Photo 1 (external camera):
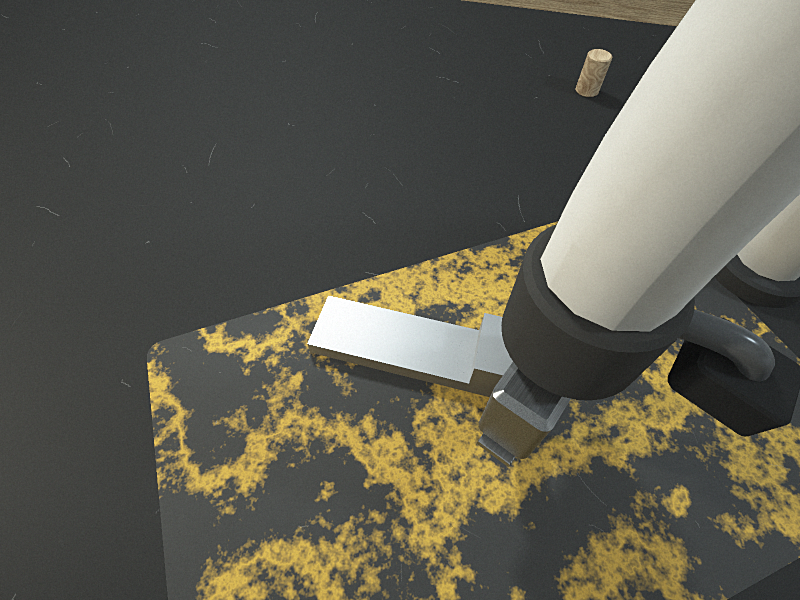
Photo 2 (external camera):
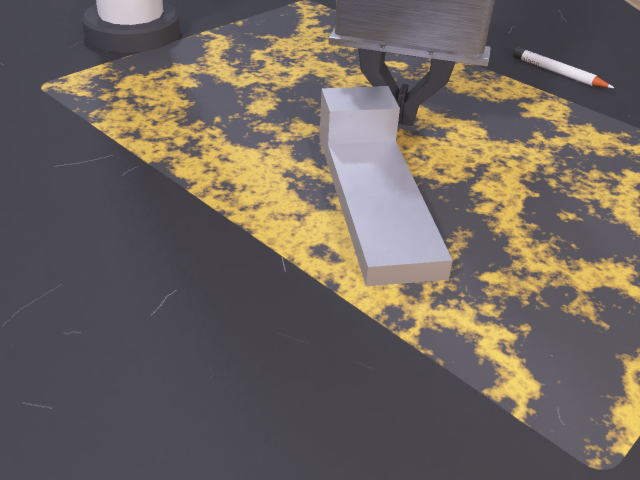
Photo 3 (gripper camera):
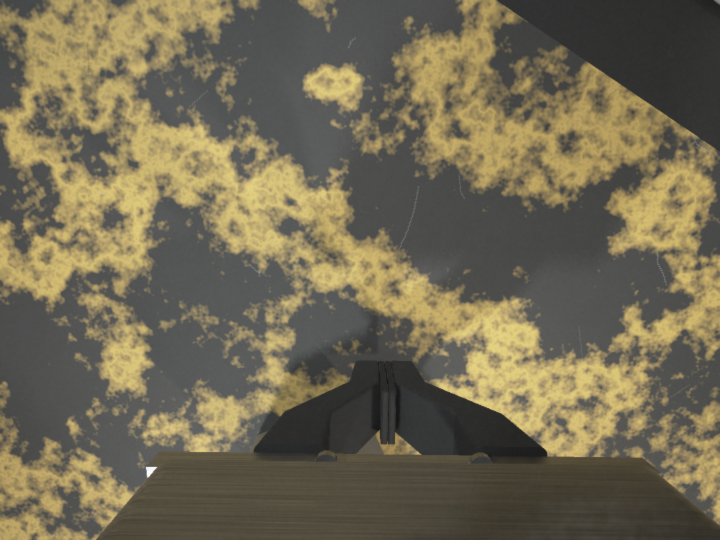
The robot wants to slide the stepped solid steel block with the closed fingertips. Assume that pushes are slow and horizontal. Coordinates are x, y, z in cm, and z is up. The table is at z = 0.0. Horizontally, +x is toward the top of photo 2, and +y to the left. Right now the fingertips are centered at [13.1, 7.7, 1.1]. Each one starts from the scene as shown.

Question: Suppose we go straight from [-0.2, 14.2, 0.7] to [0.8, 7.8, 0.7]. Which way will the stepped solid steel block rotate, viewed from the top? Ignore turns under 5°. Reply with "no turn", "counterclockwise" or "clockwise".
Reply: counterclockwise

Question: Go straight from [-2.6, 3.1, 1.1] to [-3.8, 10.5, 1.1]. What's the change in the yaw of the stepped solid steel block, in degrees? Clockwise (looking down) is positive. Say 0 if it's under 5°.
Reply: 25

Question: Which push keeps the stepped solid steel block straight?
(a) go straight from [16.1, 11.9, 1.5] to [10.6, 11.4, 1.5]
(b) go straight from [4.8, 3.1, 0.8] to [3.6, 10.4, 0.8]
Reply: (a)
